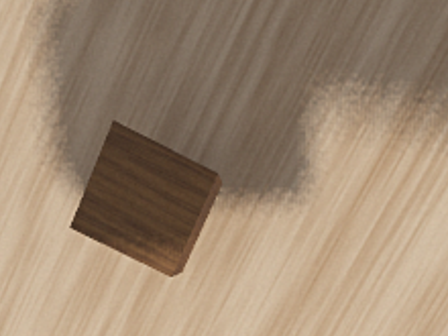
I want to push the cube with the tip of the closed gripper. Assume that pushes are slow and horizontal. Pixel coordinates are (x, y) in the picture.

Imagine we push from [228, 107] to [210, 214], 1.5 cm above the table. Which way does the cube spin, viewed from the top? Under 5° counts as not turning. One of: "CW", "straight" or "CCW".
CW
